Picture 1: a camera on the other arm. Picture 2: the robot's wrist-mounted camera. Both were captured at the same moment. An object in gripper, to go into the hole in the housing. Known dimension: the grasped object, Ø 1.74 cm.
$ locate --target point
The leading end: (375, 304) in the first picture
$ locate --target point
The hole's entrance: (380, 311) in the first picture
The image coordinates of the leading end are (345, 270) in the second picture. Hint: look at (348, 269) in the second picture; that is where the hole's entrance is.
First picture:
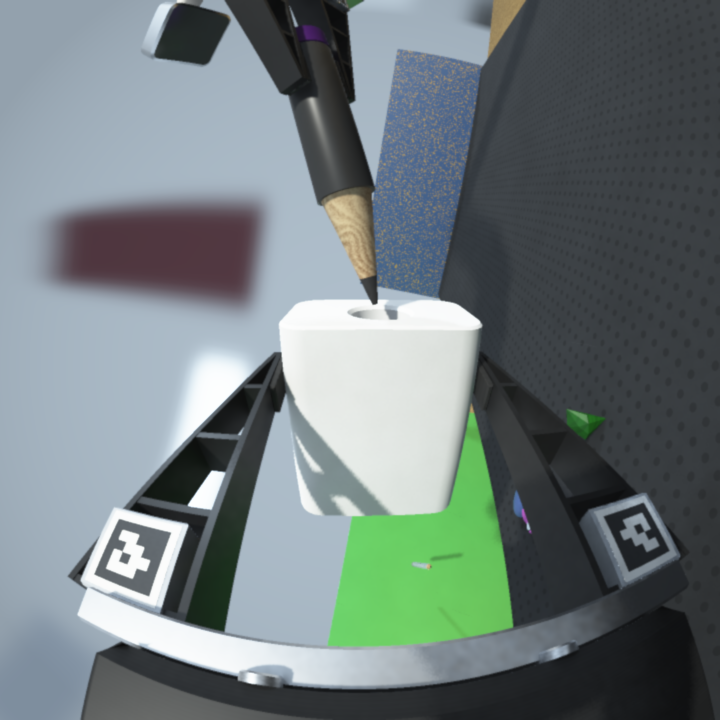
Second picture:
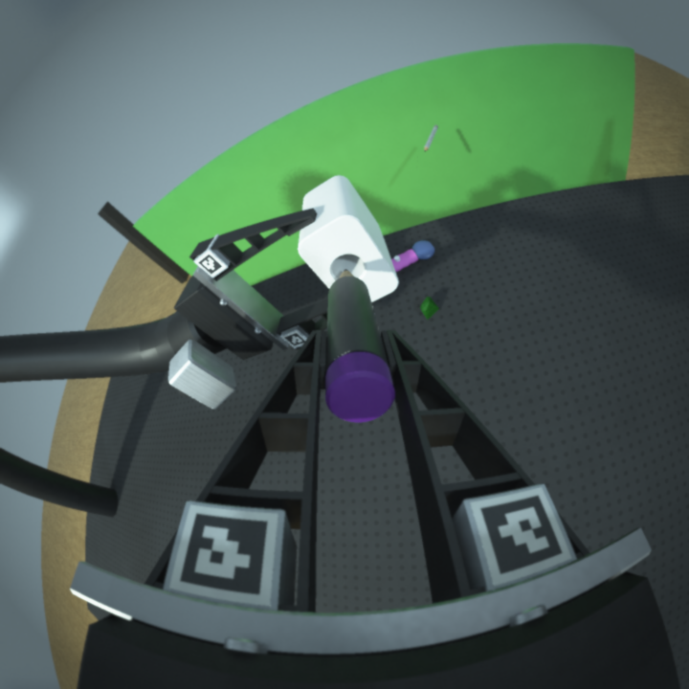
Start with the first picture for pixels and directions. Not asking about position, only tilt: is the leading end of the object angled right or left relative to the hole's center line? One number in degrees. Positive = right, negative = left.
15

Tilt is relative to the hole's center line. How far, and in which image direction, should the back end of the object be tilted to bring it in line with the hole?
15° to the right

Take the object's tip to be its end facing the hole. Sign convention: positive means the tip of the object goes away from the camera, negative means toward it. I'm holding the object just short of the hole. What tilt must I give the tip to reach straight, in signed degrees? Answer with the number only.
6

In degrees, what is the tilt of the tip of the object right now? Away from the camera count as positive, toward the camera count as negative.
-6°

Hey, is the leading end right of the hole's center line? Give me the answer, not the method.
no

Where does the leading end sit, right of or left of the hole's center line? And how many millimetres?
left, 1.6 mm
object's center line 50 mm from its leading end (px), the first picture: (332, 147)
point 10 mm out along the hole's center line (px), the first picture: (381, 278)
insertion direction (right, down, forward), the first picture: [0.00, 0.92, 0.38]
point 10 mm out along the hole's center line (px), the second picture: (350, 280)
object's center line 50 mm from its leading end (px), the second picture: (350, 312)
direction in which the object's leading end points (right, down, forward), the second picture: [-0.03, -0.55, 0.84]
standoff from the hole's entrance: 2.4 mm
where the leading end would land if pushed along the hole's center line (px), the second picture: (345, 267)
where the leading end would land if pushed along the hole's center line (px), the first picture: (375, 312)
